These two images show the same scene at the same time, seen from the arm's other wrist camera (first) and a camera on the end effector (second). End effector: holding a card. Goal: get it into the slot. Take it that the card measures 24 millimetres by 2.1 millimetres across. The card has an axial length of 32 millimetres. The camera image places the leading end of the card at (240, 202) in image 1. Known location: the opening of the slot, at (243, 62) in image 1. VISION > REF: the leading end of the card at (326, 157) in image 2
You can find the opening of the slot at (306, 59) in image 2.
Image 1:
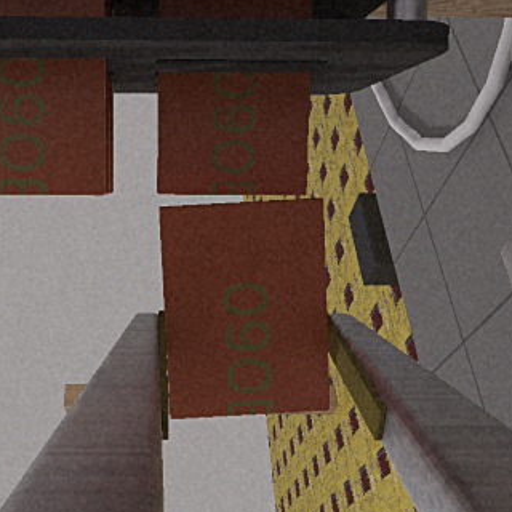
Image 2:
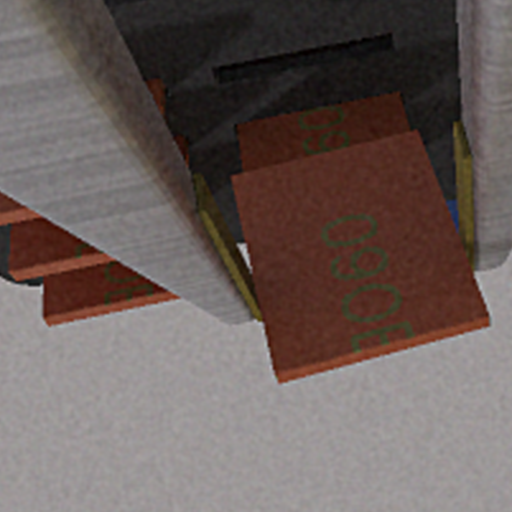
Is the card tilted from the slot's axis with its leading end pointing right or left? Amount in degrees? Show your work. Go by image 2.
Leading end at (326, 157)
30 mm back along its center line: (380, 336)
If it were straight, that would be at (364, 341)
The difference has a component of 17.0 px right
At about 9.18 px/mm, that's 17.0 / 9.18 = 1.9 mm
Its back end leans asin(1.9 / 30) = 4° that way, so its leading end points left
Final answer: Left, 4°
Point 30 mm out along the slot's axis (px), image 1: (238, 269)
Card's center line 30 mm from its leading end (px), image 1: (248, 400)
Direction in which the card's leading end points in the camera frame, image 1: [-0.06, -0.99, -0.09]
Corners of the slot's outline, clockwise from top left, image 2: (214, 69), (392, 34), (395, 50), (220, 85)
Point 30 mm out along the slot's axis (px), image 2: (337, 212)
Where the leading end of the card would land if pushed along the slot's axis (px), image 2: (306, 60)
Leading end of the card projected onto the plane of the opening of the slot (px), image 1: (243, 62)

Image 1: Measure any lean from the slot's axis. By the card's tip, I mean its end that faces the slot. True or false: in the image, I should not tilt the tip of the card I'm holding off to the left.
True
